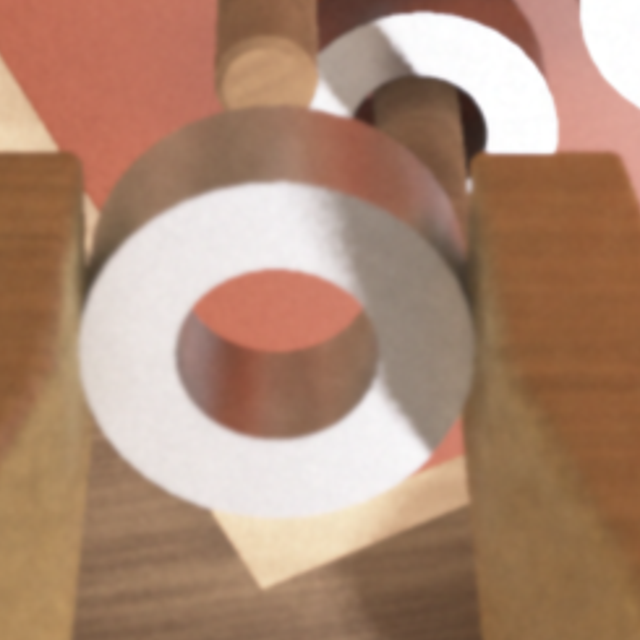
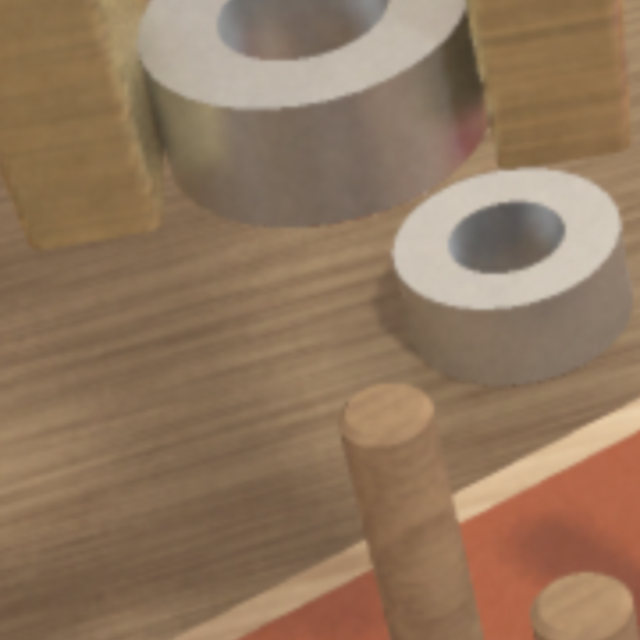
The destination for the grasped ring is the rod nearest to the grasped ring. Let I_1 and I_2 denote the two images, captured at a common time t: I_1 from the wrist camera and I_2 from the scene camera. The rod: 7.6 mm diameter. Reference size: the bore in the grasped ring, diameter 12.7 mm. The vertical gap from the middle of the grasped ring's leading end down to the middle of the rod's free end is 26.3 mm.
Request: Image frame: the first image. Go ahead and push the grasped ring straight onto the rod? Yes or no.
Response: Yes. It's lined up and straight, so slide it straight on.
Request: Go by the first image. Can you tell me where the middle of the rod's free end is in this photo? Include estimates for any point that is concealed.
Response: (266, 86)
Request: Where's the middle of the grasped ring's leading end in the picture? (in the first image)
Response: (276, 268)
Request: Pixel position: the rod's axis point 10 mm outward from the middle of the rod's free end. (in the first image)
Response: (265, 152)
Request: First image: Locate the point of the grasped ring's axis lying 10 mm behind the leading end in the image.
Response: (276, 350)
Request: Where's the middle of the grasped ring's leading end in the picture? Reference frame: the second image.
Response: (330, 131)
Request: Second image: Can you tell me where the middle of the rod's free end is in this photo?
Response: (383, 408)
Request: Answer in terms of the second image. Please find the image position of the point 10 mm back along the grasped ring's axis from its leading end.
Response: (304, 17)
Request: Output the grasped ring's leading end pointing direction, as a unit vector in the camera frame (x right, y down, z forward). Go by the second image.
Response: [0.15, 0.75, 0.65]
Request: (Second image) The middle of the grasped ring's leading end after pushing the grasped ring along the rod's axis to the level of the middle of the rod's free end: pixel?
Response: (393, 404)
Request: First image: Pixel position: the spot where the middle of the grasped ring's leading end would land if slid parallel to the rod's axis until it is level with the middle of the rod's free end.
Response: (276, 82)
